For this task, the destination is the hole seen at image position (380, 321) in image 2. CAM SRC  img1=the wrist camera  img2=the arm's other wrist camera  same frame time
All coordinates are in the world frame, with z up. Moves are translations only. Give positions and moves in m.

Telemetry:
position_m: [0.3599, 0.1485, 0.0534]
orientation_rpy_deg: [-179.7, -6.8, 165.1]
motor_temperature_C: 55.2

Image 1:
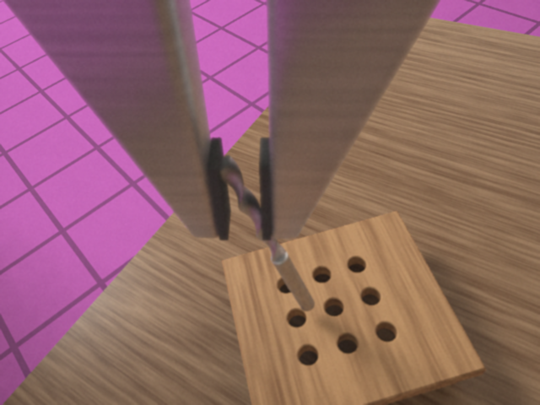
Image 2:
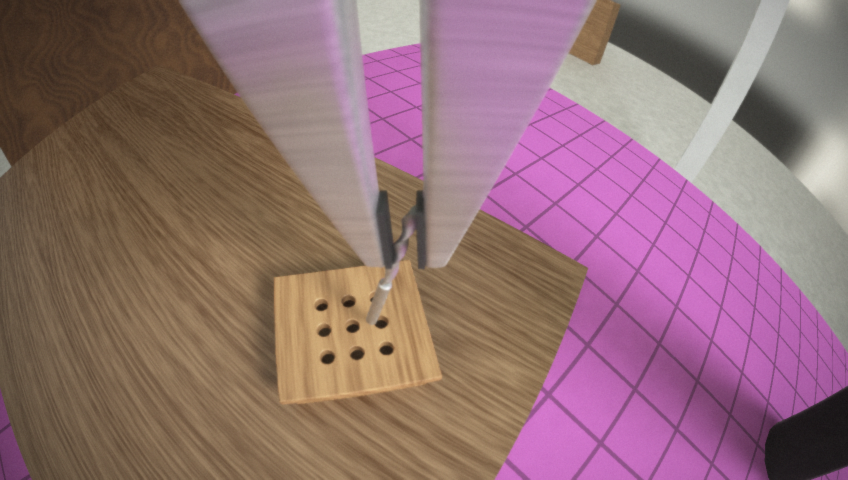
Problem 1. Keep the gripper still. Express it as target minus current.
[0.0000, 0.0000, 0.0000]
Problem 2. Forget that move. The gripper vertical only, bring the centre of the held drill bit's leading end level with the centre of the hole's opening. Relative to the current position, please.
[0.0000, 0.0000, -0.0037]
